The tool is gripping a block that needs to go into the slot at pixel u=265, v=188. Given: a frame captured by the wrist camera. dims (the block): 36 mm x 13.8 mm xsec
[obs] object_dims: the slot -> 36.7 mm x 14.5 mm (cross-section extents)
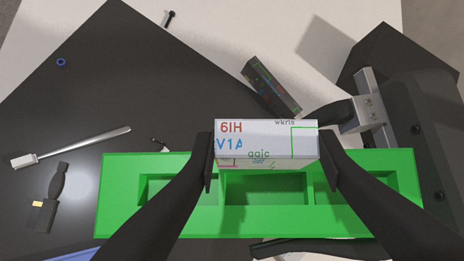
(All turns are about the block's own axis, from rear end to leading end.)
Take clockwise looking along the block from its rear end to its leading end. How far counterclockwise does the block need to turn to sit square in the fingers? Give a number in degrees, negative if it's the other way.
0.8
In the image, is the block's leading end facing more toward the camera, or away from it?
Away
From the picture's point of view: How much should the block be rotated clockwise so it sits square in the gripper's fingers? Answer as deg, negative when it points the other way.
-0.8
